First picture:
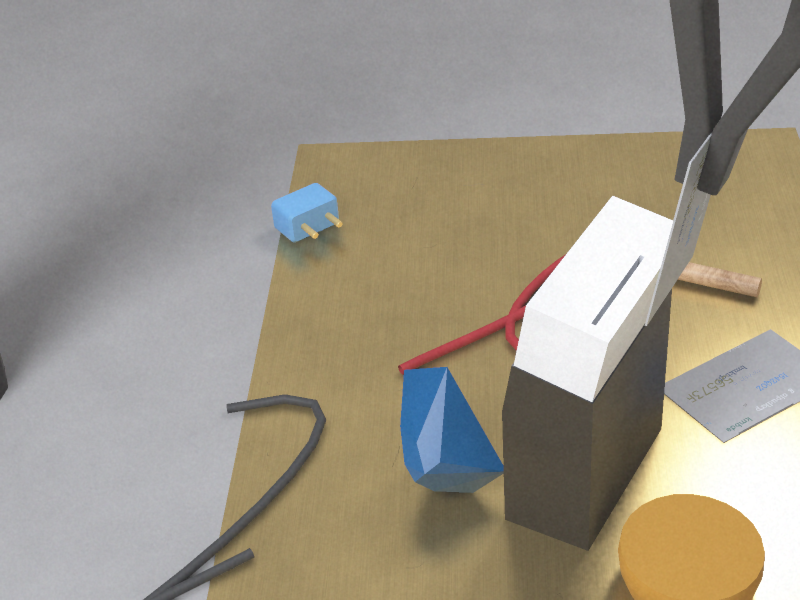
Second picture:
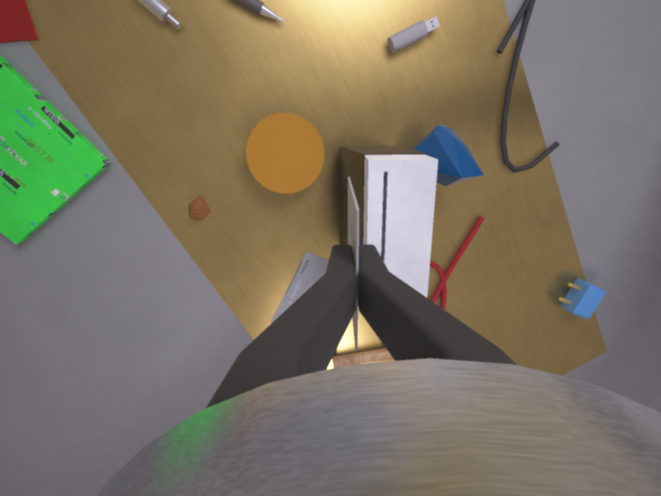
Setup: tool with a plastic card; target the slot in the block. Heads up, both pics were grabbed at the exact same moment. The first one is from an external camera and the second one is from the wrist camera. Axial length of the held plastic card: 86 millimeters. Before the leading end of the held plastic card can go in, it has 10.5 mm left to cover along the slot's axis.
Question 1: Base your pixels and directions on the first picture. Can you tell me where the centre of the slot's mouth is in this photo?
(618, 289)
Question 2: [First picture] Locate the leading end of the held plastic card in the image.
(669, 290)
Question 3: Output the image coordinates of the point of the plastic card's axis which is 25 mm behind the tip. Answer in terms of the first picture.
(681, 246)
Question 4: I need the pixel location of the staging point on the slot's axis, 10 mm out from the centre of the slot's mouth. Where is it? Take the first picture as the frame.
(623, 272)
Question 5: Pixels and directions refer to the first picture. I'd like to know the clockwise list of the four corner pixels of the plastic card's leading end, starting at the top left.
(689, 257), (691, 258), (647, 324), (645, 323)
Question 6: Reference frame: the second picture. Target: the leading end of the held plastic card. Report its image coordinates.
(348, 224)
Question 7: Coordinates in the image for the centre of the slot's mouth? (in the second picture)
(384, 218)
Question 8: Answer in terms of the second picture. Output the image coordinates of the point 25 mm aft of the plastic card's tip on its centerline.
(350, 236)
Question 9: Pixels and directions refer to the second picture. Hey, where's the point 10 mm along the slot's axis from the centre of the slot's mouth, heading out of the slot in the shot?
(386, 222)
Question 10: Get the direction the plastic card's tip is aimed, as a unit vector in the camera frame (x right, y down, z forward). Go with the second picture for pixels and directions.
[0.01, -0.31, 0.95]
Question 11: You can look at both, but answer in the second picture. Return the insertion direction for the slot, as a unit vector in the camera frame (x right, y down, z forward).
[0.03, -0.32, 0.95]
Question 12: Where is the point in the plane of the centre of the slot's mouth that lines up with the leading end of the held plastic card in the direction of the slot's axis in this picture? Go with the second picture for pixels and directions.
(348, 219)
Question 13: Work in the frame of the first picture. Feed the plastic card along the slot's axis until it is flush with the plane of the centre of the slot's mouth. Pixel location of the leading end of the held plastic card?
(664, 307)
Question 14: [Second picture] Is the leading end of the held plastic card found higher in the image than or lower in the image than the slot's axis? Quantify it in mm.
1.0 mm lower
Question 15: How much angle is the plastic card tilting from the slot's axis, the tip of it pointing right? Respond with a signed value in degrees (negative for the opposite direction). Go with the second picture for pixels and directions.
-1
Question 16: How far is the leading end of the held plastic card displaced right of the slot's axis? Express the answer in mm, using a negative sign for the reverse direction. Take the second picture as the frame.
-21.5
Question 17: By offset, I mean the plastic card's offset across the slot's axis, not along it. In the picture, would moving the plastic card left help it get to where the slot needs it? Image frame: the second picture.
No
